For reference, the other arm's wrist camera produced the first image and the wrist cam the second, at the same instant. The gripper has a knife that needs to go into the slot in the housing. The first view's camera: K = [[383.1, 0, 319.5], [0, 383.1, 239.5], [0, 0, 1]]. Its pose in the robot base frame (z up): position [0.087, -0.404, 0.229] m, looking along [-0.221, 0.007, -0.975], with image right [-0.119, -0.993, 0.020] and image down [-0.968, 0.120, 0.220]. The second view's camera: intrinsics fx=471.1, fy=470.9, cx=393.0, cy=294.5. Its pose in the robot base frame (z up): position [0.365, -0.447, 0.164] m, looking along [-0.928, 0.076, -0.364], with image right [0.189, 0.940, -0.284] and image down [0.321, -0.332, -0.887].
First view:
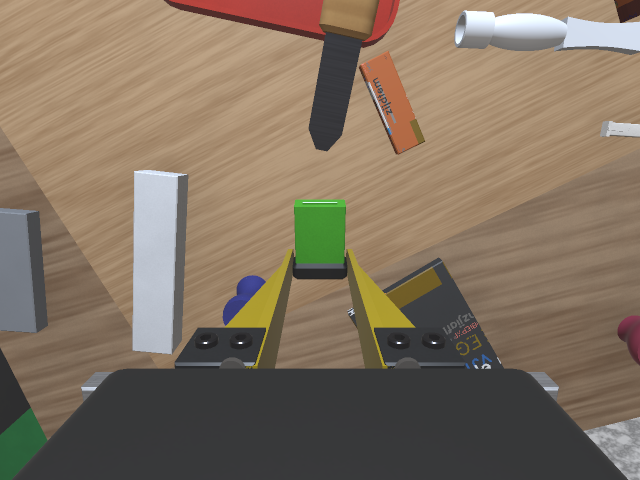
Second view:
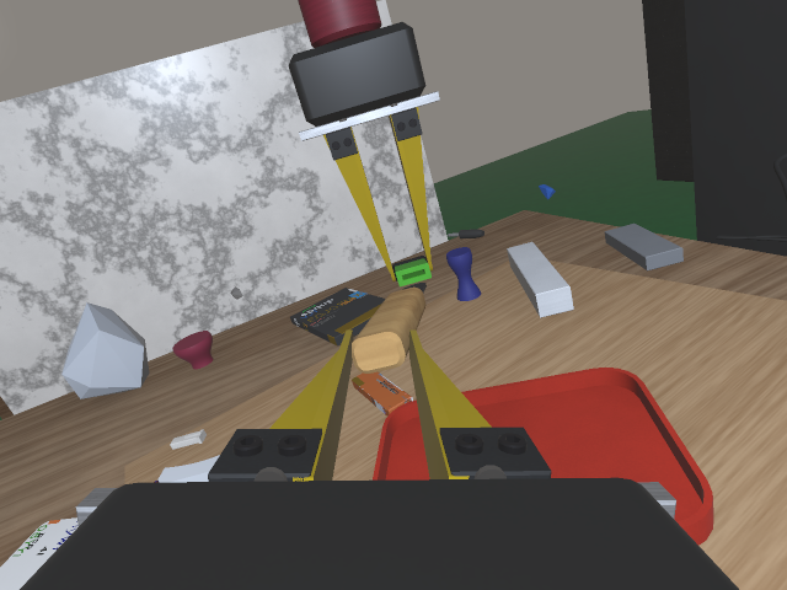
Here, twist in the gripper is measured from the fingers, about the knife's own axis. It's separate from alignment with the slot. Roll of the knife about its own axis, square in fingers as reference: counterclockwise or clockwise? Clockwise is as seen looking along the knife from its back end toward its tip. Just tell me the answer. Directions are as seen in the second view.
Counterclockwise

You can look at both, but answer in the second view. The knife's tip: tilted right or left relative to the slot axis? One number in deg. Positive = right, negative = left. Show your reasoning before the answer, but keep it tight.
Tip at [416, 284]
50 mm back along its center line: [405, 304]
If it were straight, that would be at [423, 300]
The difference has a component of 17.8 px left
At about 1.88 px/mm, that's 17.8 / 1.88 = 9.5 mm
Its back end leans asin(9.5 / 50) = 11° that way, so its tip points right
Answer: 11

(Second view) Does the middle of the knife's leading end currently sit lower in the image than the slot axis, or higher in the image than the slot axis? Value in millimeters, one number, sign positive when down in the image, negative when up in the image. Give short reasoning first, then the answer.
Tip at [416, 284], slot at [413, 274]
Gap along the axis ≈ 23.5 mm
Pushed straight in, it lands at [413, 279]
Its miss has a component of 4.2 px down in the image
Scale that way ≈ 1.45 px/mm
Offset = 4.2 / 1.45 = 2.9 mm
Answer: 2.9

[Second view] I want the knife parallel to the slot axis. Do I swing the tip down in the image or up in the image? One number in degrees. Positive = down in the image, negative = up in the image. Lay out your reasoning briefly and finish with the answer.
Tip at [416, 284]
50 mm back along its center line: [405, 304]
If it were straight, that would be at [423, 300]
The difference has a component of 4.1 px down in the image
At about 1.84 px/mm, that's 4.1 / 1.84 = 2.2 mm
Its back end leans asin(2.2 / 50) = 3° that way, so its tip points up in the image
Answer: 3
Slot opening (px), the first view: [320, 203]
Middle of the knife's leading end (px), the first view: [321, 150]
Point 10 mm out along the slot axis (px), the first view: [320, 181]
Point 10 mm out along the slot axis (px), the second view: [414, 277]
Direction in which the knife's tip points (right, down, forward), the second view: [0.16, -0.23, 0.96]
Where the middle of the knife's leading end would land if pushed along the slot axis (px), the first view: [321, 201]

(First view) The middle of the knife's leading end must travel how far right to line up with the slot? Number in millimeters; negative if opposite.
-0.7
